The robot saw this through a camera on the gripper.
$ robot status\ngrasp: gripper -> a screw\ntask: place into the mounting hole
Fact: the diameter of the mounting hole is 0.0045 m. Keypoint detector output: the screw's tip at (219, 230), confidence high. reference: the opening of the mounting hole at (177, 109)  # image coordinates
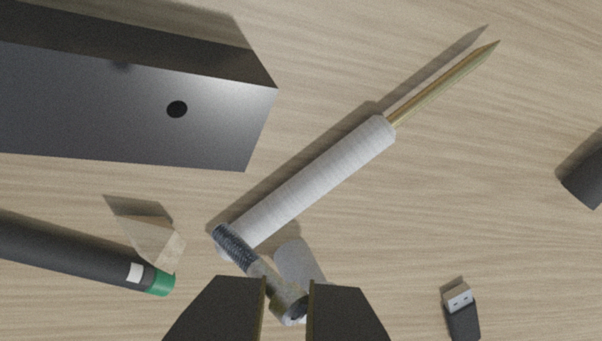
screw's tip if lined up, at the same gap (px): (217, 211)

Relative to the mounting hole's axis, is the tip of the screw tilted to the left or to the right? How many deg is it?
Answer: left, 18°

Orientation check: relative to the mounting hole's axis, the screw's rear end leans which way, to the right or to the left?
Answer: right

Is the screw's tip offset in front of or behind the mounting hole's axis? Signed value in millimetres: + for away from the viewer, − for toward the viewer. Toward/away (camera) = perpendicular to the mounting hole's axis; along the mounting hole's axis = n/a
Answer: +4.7
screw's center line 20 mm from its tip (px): (292, 305)
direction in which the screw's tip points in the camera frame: [-0.65, -0.53, 0.54]
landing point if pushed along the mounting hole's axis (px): (179, 127)
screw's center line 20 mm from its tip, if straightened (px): (254, 321)
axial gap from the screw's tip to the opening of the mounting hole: 32.3 mm
